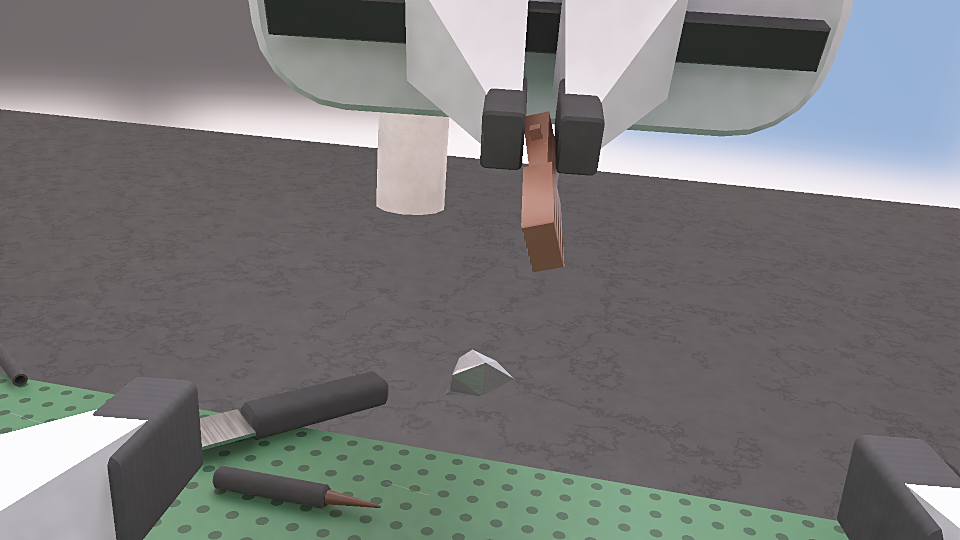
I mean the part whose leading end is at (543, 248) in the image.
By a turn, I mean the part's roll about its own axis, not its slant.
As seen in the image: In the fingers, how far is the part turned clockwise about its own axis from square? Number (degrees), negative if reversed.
-17

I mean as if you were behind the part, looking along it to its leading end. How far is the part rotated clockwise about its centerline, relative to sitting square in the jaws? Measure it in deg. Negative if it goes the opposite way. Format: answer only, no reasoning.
17

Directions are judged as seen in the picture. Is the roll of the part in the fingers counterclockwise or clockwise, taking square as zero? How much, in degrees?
counterclockwise, 17°

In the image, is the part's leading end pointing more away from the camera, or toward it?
toward
